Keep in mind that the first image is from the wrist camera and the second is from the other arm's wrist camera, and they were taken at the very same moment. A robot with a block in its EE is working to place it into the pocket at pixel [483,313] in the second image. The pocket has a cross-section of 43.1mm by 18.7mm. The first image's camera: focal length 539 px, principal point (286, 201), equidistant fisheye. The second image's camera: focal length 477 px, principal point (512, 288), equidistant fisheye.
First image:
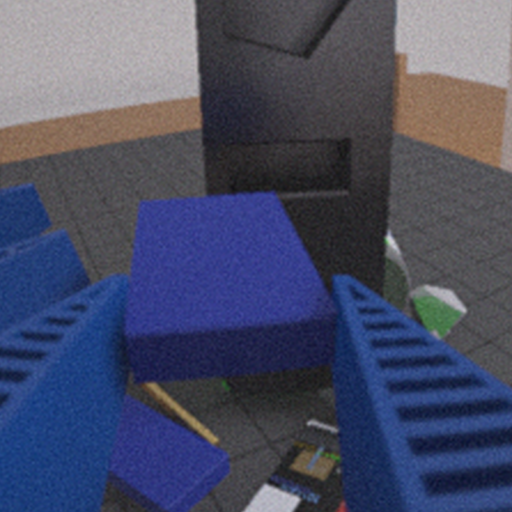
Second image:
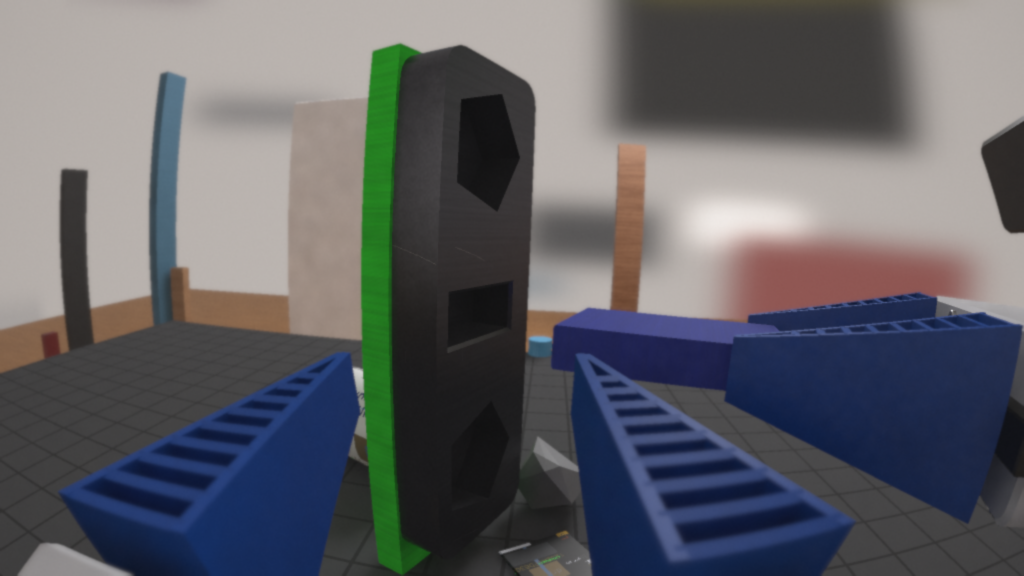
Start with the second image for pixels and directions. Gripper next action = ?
Swing the block's tail end 5.9° nearer to the camera, pivoting on its tip. Move the block 2.8 mm toward the top of the picture and 26.0 mm further from the camera. Then push it straight in.
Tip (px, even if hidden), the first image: (208, 215)
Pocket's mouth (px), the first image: (287, 169)
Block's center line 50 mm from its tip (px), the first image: (227, 317)
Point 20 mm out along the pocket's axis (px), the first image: (293, 189)
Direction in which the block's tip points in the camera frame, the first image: [-0.20, -0.36, 0.91]
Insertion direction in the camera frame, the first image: [-0.10, -0.36, 0.93]
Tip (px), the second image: (570, 334)
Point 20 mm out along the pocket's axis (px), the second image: (530, 320)
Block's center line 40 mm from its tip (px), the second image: (709, 349)
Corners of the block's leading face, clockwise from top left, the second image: (553, 326), (585, 309), (583, 340), (550, 365)
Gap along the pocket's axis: 45.4 mm
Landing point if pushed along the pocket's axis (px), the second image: (442, 314)
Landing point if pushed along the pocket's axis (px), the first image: (213, 165)
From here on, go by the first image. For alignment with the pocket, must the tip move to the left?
No
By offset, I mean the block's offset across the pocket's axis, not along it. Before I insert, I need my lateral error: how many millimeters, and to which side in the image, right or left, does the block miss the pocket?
25.7 mm, left
